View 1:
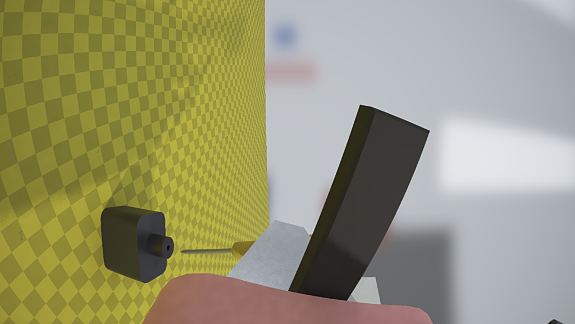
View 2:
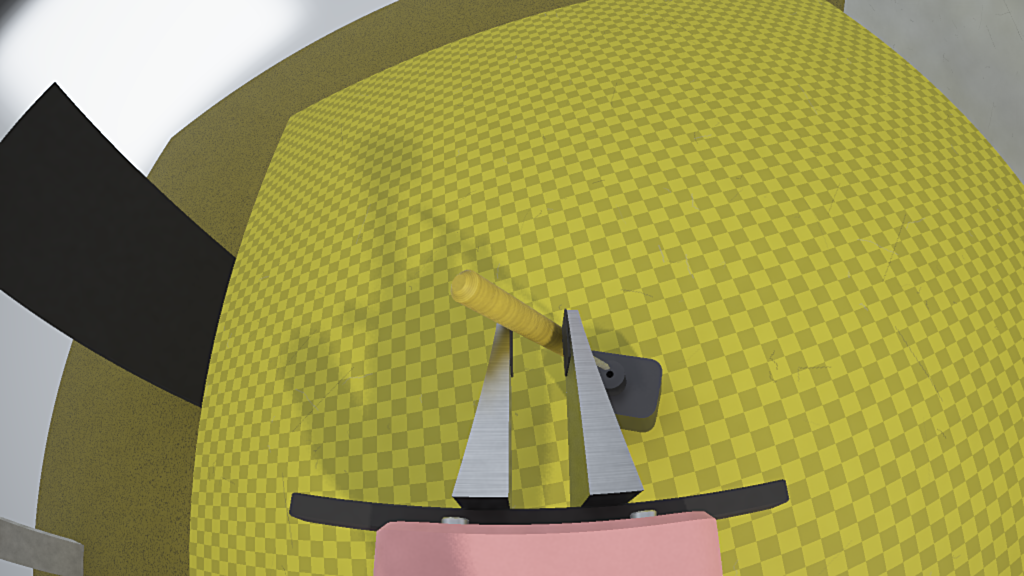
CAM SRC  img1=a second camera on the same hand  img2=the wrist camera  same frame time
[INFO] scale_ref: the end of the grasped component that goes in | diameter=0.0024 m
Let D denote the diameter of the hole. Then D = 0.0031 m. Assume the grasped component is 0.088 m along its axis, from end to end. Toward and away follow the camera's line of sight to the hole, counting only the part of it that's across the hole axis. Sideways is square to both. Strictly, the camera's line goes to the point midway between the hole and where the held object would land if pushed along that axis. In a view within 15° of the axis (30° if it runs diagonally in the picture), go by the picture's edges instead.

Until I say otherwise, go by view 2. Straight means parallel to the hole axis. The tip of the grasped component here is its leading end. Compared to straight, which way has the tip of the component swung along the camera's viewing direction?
Away from the camera
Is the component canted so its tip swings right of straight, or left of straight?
Right
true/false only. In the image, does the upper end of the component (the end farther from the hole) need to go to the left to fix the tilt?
false
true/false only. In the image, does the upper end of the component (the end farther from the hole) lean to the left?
true
